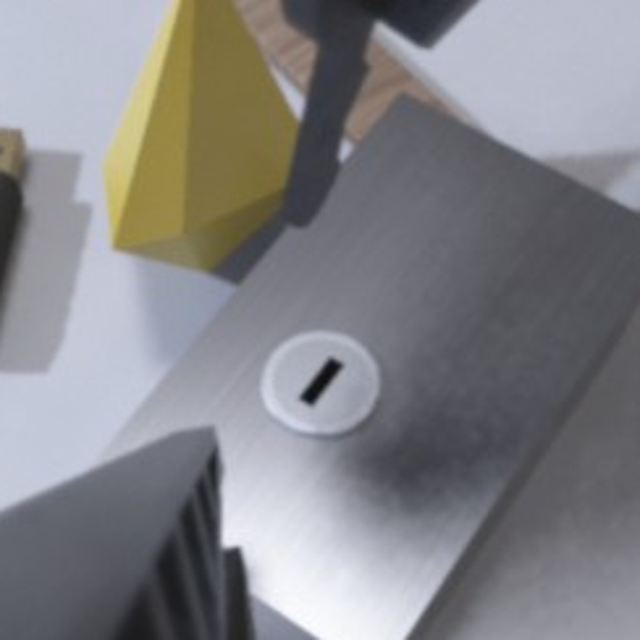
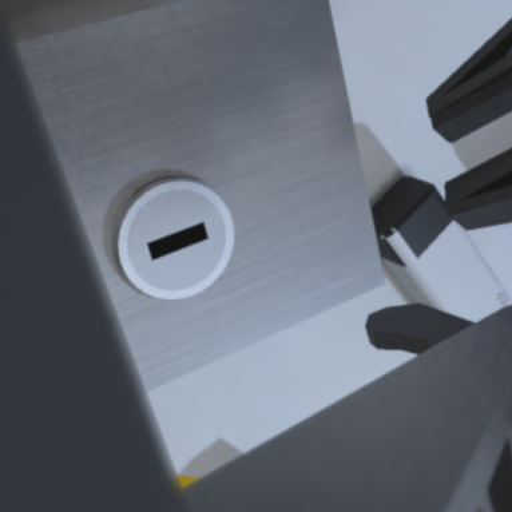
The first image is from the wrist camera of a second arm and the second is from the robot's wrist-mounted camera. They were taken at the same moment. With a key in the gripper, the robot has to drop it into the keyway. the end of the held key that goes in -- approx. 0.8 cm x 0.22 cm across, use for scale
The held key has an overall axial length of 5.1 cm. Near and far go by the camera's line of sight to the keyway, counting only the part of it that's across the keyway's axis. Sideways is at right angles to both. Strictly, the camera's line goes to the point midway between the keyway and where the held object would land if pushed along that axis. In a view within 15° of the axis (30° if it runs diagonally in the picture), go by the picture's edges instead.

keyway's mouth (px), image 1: [321, 381]
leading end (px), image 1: [303, 215]
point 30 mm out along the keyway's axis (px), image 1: [324, 257]
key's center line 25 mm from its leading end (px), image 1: [351, 36]
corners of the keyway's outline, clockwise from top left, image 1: [330, 356], [345, 364], [312, 408], [297, 398]
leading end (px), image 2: [379, 319]
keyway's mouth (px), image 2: [178, 240]
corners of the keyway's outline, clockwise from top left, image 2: [146, 243], [203, 221], [208, 238], [151, 260]
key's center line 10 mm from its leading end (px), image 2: [423, 336]
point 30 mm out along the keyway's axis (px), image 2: [298, 301]
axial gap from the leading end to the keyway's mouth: 41 mm
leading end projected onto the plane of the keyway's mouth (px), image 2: [202, 233]
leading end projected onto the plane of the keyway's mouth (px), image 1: [305, 399]

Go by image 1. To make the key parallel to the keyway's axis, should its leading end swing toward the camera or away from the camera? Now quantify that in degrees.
0 deg

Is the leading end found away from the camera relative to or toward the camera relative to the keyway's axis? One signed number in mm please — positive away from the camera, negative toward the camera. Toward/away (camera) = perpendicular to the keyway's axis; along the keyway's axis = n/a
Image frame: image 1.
-3

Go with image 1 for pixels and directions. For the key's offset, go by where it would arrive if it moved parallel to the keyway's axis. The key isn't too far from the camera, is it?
No, it isn't.

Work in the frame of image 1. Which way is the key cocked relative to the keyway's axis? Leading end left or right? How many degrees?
left, 10 deg

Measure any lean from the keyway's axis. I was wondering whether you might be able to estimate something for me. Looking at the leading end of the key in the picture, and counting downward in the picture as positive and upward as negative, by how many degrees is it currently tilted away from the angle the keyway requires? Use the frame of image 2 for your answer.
+2°

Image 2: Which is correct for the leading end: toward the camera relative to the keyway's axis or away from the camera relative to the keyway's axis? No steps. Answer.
away

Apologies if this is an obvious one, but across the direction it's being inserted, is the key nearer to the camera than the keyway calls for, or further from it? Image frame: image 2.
further
